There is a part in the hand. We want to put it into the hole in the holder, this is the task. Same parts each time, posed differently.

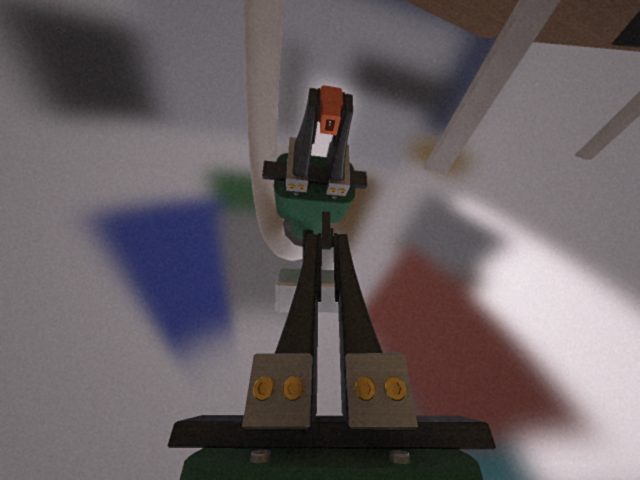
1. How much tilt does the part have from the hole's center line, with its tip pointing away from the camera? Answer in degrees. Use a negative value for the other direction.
-1

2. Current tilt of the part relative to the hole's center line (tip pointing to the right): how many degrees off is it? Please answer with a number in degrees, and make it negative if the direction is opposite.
0

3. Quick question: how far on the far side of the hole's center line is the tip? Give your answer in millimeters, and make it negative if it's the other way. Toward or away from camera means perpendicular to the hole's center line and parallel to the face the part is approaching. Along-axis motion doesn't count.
9.0

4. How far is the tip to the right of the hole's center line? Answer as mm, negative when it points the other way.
-2.1
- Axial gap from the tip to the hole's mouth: 54.0 mm

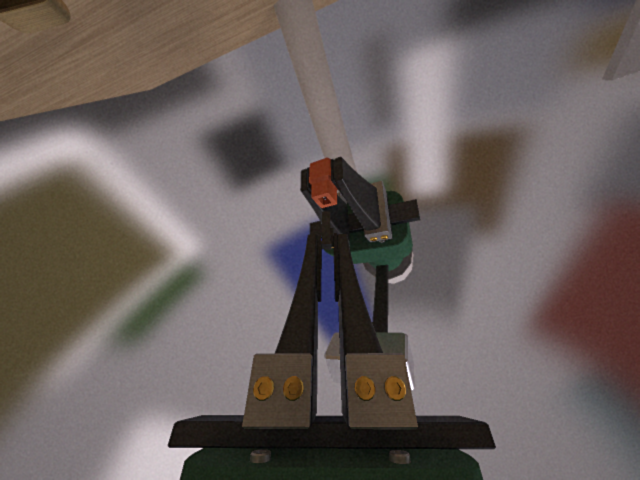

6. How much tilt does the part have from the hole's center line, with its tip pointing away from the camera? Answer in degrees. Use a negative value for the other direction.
-1

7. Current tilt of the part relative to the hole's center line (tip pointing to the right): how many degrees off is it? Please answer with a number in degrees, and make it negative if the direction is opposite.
0

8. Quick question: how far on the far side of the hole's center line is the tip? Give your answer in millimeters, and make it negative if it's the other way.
-1.4

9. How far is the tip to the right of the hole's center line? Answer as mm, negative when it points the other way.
0.8
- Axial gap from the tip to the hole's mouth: 9.1 mm

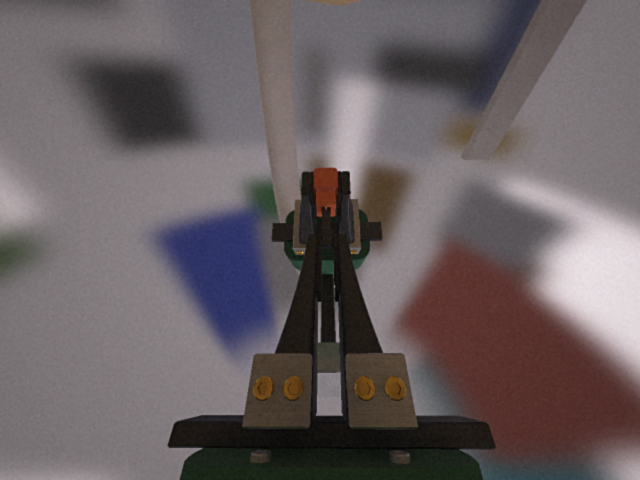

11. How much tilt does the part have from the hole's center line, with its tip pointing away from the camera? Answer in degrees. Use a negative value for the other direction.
0

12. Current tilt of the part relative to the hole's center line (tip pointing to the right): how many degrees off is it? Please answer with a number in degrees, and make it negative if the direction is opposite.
0

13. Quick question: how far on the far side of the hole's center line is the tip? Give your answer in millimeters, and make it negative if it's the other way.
0.0

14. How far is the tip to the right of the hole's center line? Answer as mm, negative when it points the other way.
0.0
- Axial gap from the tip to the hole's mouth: 2.2 mm

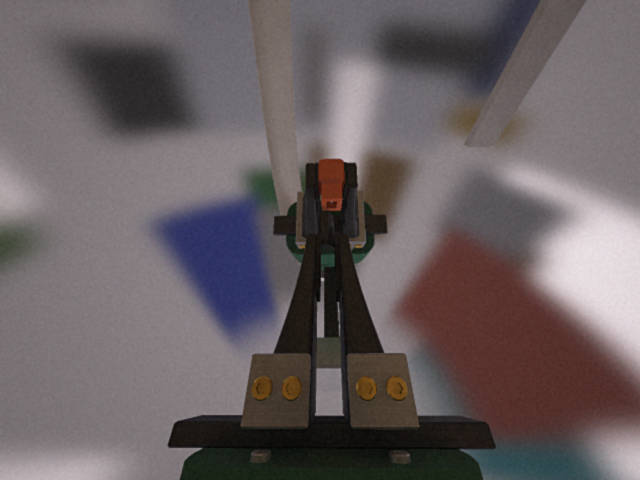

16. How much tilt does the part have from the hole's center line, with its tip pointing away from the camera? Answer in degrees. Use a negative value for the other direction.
3

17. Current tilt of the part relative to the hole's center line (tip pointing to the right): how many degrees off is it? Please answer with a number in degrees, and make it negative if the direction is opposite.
0

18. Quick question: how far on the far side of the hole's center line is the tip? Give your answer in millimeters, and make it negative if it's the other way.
5.9

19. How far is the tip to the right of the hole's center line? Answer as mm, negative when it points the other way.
-2.5
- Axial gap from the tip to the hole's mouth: 2.4 mm
